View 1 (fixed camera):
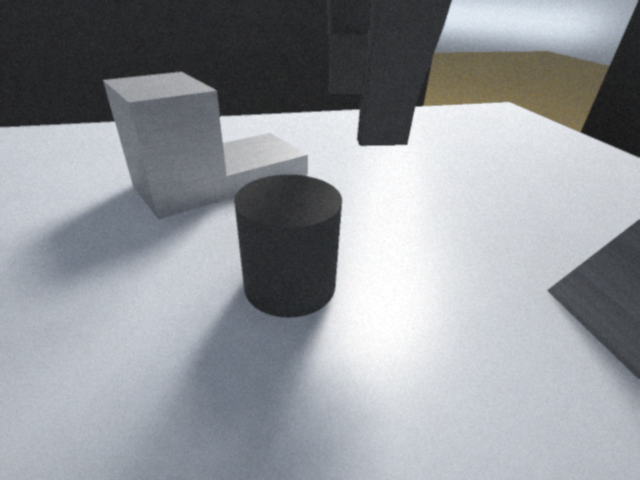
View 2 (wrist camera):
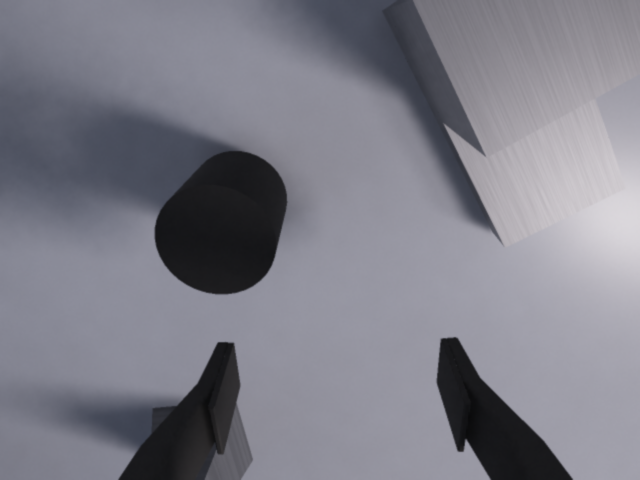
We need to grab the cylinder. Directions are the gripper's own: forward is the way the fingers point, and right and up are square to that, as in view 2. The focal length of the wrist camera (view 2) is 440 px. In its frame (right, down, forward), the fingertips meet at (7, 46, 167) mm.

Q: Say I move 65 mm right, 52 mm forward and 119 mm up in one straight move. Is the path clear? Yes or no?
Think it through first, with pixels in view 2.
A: Path of the gripper's tip: (337, 362) to (504, 6)
Height above the table: 73 mm to 21 mm
After 109 mm, a finger hits the stepped steel block at (574, 62).
Answer: No

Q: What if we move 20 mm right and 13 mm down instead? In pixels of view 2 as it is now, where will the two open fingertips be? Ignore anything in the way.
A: (293, 389) and (488, 386)

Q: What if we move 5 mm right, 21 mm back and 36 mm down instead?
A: (252, 478) and (457, 476)

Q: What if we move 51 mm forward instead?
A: (257, 292) and (414, 288)

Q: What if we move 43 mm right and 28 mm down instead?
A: (350, 416) and (540, 413)

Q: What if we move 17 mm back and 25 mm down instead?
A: (237, 448) and (443, 445)

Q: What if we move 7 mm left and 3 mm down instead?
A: (220, 370) and (418, 366)

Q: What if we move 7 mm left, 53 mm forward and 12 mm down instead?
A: (245, 310) and (397, 307)
